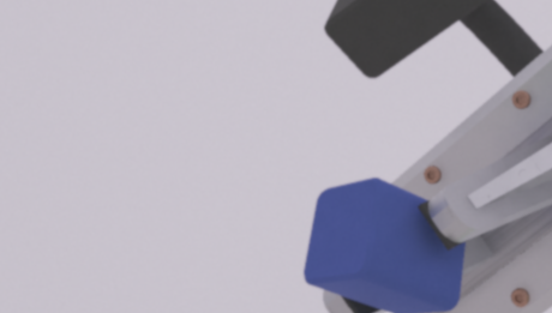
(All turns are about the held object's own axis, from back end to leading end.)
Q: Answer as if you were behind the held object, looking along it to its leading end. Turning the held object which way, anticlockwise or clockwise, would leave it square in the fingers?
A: Clockwise

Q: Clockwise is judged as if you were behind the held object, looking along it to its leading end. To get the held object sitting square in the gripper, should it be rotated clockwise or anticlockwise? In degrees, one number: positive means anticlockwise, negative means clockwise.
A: -28

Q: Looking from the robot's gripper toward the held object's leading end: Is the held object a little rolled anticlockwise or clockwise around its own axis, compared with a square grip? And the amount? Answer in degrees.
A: Anticlockwise, 28 degrees
